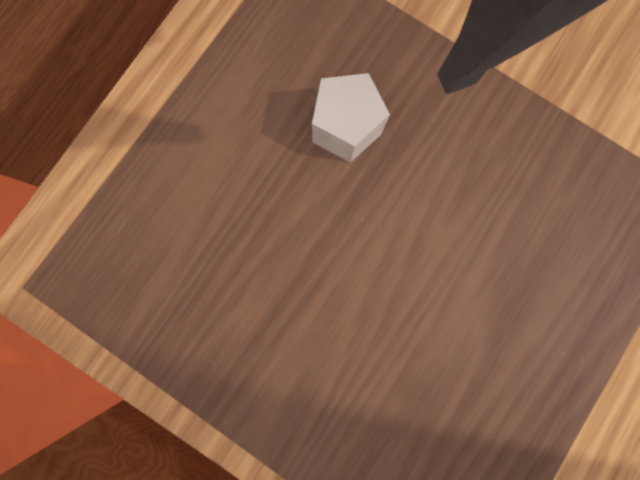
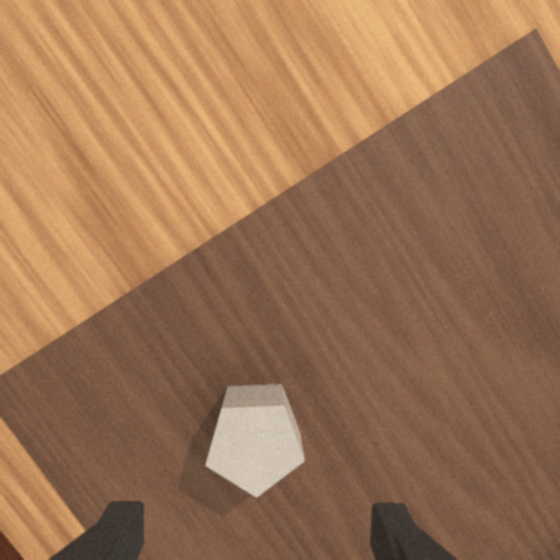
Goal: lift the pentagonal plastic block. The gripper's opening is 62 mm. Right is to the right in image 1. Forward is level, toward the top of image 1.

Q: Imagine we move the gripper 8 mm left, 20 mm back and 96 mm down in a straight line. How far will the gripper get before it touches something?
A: About 82 mm
